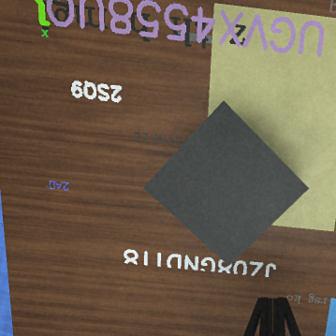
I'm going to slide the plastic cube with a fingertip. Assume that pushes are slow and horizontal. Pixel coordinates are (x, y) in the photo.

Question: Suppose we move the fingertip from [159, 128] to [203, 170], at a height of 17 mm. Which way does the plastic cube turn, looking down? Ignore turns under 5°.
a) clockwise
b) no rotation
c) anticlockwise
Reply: c
